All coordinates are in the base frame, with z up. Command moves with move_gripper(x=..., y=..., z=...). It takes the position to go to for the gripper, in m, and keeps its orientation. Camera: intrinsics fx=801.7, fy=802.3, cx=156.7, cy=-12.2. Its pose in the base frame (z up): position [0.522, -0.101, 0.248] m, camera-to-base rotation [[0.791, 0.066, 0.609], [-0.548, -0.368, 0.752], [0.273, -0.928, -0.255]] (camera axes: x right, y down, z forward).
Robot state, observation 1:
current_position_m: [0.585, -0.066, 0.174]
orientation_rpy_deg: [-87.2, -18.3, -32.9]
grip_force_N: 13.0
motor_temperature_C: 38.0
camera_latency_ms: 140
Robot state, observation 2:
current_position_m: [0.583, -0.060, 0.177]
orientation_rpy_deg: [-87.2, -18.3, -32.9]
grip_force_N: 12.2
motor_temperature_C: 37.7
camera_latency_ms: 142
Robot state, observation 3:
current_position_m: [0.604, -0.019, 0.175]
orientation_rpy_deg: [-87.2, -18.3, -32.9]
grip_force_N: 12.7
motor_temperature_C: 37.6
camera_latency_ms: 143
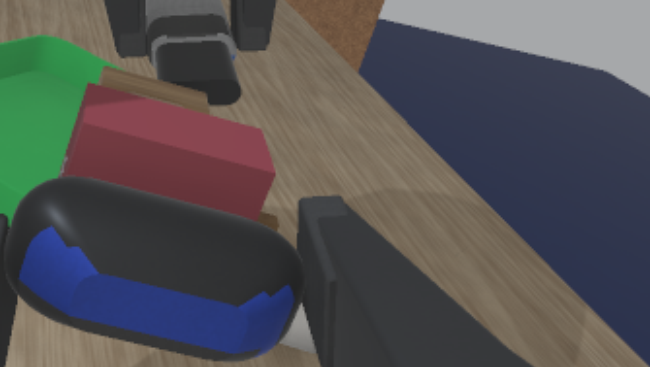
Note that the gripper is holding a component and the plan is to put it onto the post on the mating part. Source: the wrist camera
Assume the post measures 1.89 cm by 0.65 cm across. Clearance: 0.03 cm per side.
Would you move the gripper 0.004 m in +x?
move_gripper(x=0.608, y=-0.019, z=0.175)
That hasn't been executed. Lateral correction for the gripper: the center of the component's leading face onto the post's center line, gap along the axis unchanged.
move_gripper(x=0.613, y=-0.025, z=0.179)
